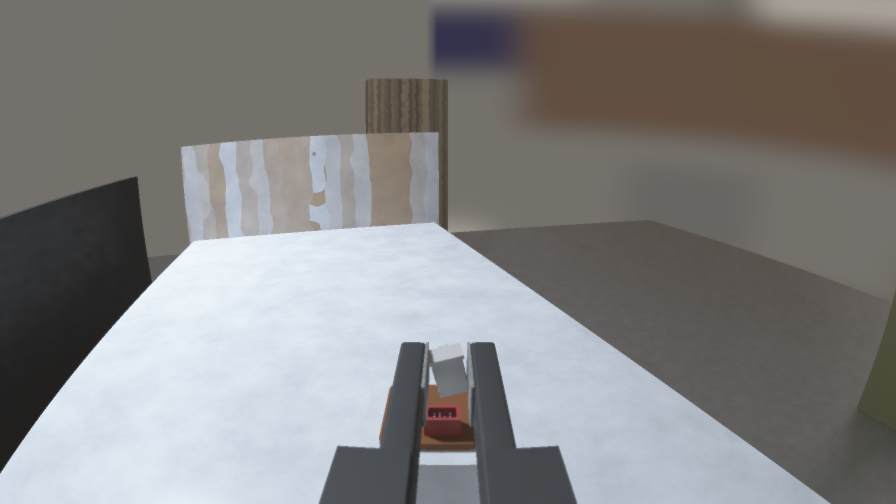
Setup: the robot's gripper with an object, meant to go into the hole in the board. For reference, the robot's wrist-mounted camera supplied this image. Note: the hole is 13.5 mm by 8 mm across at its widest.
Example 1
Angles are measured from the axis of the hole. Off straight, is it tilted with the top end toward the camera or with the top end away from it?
Top toward
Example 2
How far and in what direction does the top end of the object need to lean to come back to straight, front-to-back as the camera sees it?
15° away from the camera
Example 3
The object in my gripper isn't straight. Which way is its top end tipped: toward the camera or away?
Toward the camera.
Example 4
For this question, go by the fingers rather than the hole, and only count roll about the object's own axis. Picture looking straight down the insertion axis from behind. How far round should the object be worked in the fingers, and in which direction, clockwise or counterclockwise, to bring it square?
10° clockwise
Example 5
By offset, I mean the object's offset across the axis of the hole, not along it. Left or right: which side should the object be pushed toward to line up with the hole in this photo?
left
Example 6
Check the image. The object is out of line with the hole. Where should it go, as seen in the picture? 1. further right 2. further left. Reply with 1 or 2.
2
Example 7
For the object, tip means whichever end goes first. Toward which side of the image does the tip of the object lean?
Right
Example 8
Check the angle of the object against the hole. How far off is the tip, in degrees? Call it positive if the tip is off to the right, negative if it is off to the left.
+10°
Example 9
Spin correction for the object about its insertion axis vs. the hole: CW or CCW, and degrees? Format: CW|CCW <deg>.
CW 8
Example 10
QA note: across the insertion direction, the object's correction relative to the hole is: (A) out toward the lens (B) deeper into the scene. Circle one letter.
B
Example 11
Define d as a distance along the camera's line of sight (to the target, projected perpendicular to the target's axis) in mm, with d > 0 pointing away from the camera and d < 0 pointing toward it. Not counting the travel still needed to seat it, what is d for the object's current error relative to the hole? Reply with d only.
-10.0
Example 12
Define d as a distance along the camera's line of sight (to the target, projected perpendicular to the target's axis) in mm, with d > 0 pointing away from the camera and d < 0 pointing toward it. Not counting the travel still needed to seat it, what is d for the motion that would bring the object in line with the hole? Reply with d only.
10.0
